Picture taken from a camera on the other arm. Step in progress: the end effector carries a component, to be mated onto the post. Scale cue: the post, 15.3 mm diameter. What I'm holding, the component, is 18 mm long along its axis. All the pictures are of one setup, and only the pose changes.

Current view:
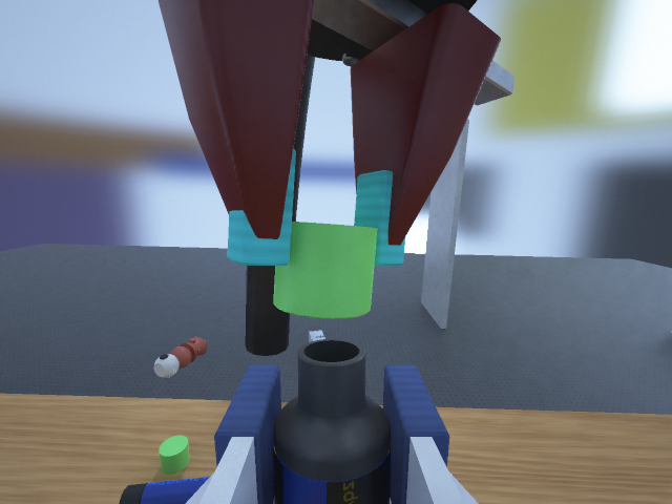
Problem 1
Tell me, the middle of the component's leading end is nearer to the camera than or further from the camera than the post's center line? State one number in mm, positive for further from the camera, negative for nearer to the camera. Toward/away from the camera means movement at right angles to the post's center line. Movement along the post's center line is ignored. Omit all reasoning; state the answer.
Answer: 1.0
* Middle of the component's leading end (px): x=322, y=305
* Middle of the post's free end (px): x=331, y=350

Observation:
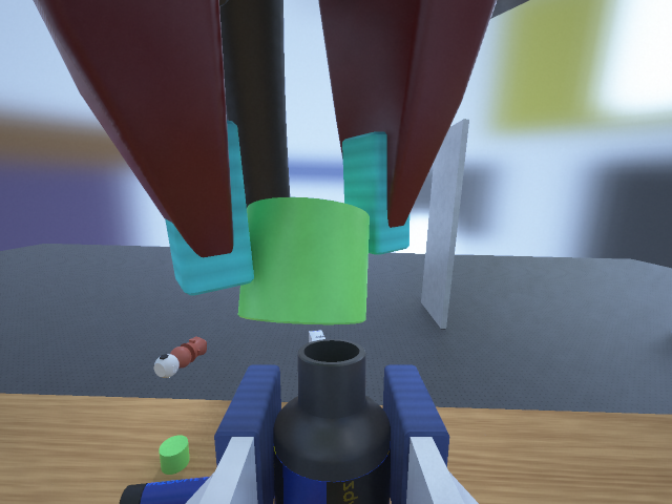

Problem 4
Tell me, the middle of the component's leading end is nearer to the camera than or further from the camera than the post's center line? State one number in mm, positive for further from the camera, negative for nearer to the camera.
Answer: -14.5

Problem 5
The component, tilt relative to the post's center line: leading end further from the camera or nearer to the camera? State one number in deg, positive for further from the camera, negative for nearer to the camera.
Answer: -11
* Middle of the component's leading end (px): x=302, y=317
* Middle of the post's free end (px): x=331, y=350

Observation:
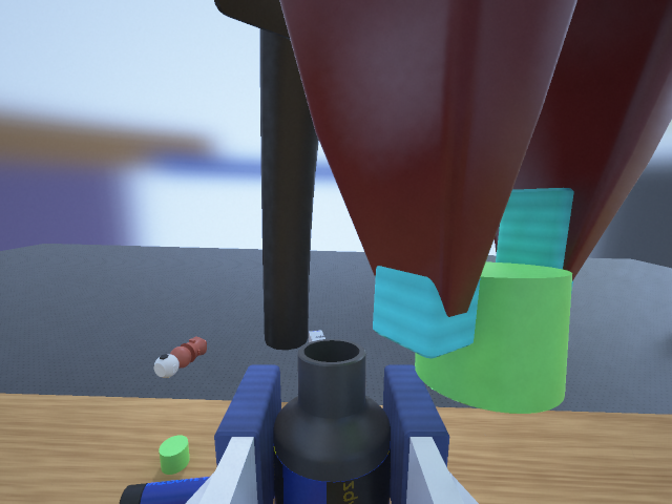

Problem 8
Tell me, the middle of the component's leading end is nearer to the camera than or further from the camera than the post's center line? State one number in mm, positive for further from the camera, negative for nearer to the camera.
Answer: -12.1

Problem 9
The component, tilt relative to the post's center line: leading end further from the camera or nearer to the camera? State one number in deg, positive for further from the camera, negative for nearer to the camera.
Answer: 0
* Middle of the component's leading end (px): x=482, y=375
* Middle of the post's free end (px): x=331, y=350

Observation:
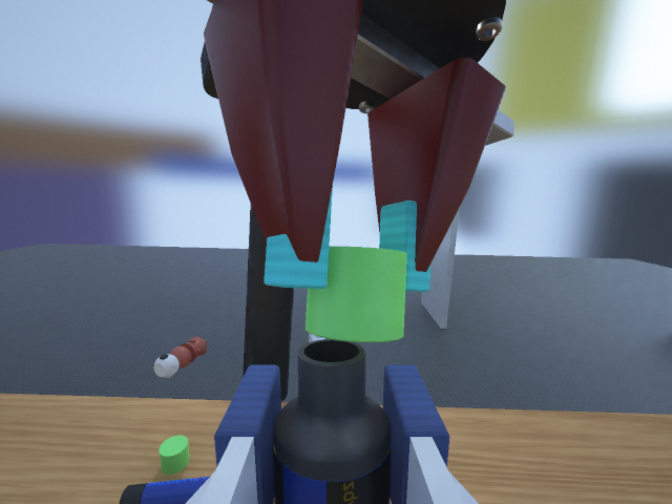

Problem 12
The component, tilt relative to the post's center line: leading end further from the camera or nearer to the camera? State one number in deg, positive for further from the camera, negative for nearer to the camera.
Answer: -9
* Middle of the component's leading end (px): x=353, y=332
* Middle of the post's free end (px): x=331, y=350

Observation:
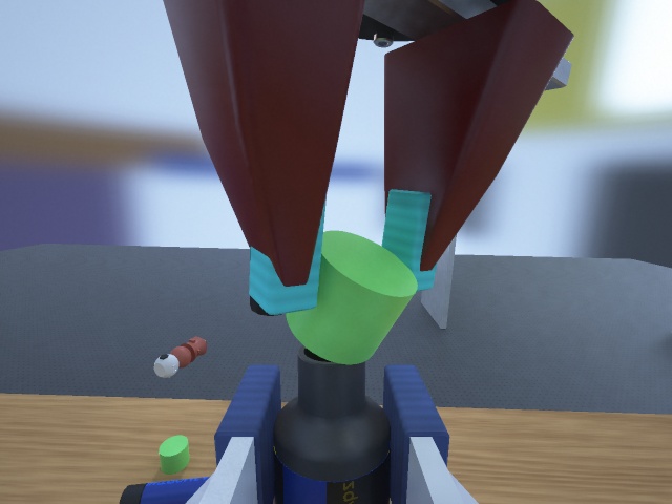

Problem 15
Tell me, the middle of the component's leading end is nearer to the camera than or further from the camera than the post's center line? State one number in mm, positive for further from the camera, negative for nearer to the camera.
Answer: -0.2

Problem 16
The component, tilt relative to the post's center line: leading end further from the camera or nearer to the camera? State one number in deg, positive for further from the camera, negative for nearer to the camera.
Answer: 24
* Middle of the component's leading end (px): x=331, y=325
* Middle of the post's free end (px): x=331, y=350

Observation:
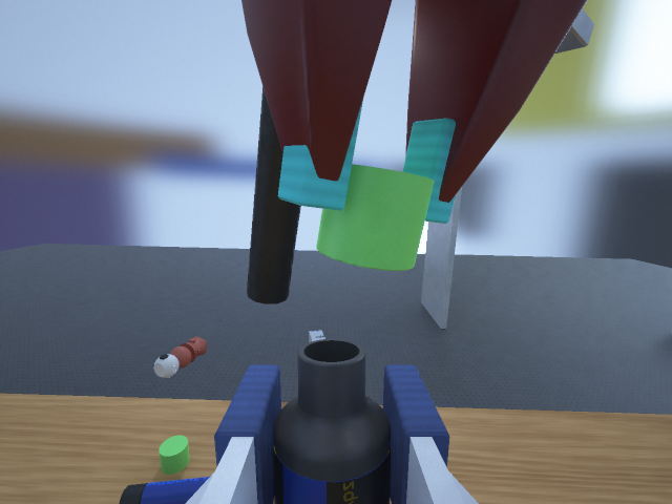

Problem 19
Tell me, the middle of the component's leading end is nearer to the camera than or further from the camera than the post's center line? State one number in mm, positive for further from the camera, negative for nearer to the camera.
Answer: 1.0

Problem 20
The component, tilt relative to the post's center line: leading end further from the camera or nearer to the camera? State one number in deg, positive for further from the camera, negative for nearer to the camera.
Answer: 8
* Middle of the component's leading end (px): x=364, y=256
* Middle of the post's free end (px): x=331, y=350

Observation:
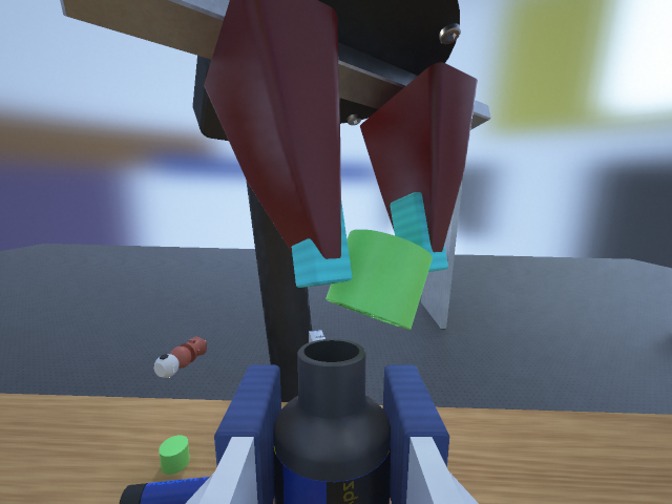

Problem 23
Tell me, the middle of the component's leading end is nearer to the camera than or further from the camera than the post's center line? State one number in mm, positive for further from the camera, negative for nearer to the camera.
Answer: 7.2

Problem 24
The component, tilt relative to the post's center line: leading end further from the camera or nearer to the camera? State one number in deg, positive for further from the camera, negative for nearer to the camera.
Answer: -16
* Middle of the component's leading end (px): x=366, y=314
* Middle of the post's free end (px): x=331, y=350

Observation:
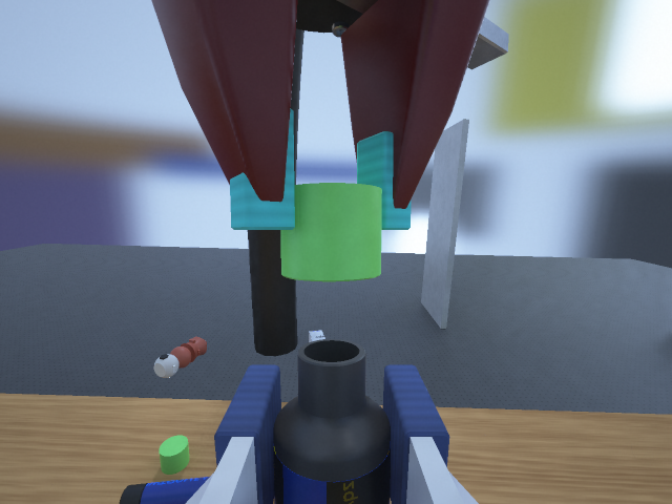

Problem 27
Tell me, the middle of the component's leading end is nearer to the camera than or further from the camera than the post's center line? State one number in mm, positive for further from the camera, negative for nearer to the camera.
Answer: 0.0

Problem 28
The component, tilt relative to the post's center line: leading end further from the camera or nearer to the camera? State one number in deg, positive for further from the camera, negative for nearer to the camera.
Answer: 0
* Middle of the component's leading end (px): x=331, y=273
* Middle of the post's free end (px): x=331, y=350
